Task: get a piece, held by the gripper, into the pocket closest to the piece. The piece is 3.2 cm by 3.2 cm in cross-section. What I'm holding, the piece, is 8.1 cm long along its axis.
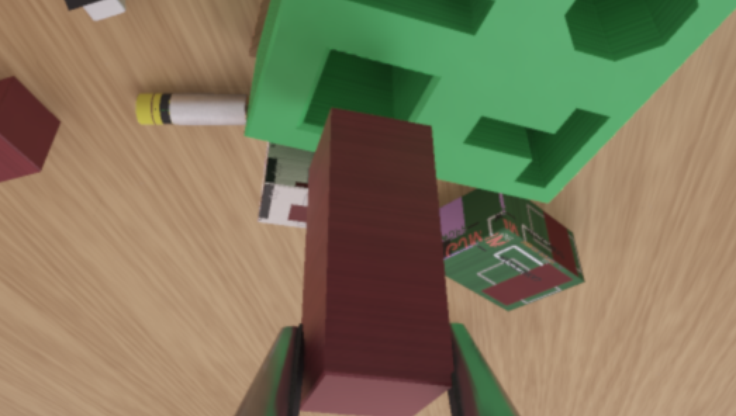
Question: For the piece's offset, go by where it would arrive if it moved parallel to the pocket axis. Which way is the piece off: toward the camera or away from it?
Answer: Toward the camera, 5.0 mm.
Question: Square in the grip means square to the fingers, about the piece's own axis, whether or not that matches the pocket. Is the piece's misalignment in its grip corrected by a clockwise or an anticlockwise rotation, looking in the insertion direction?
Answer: Anticlockwise
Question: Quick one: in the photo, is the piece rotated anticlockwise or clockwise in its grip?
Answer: It's rotated clockwise in its grip.
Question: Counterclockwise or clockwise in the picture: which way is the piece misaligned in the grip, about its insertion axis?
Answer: clockwise
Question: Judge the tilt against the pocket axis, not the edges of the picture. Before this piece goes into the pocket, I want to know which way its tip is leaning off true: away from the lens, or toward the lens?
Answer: Toward the lens
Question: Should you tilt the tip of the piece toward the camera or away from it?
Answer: away
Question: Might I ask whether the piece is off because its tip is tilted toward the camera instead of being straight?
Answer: Yes
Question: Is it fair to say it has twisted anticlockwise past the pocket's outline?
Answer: Yes
